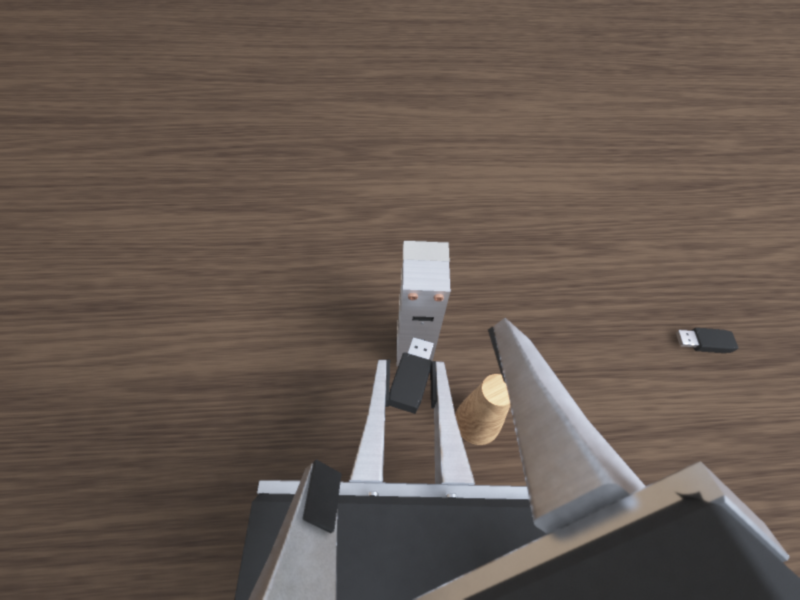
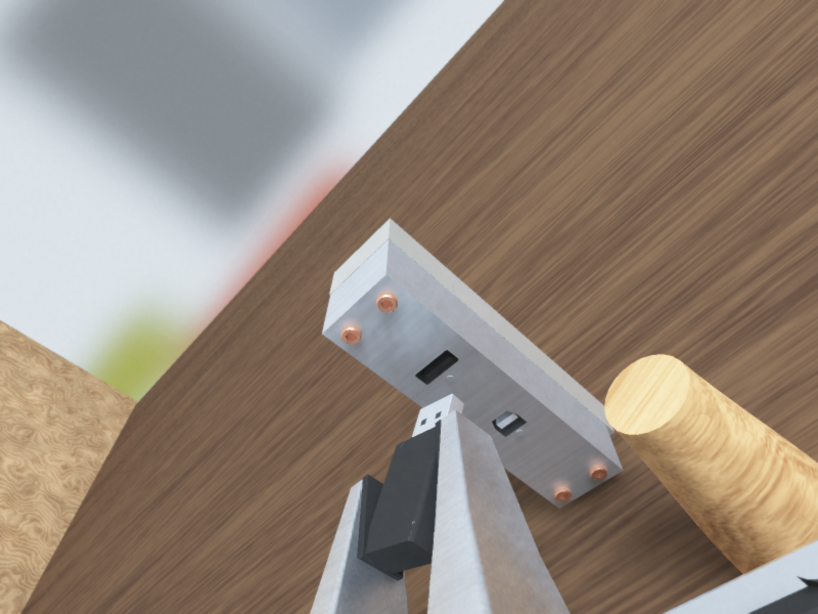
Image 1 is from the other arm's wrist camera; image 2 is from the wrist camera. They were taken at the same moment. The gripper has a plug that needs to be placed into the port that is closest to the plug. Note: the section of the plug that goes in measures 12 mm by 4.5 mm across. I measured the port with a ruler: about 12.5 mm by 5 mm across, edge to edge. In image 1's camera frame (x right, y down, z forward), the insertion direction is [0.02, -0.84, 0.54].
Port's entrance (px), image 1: (423, 318)
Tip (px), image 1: (422, 342)
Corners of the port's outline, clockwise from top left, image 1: (412, 316), (434, 317), (433, 321), (412, 320)
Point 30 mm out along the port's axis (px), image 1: (423, 366)
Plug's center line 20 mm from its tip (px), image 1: (413, 372)
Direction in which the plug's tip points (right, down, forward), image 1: [0.30, -0.76, 0.58]
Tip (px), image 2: (442, 406)
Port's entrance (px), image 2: (436, 367)
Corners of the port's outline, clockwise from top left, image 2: (414, 375), (446, 349), (459, 359), (427, 385)
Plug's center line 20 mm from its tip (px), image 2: (423, 472)
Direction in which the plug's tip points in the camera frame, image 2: [0.25, -0.64, 0.73]
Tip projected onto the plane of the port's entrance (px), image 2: (439, 370)
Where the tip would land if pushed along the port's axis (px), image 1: (422, 319)
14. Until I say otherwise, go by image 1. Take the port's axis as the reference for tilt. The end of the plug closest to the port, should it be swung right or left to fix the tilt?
It should be swung left.
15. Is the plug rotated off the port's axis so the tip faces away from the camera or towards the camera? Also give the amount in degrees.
6° away
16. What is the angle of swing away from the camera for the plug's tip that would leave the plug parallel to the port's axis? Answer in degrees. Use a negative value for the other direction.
-6
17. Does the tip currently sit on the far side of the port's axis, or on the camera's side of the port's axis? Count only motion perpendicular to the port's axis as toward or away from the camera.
Far side
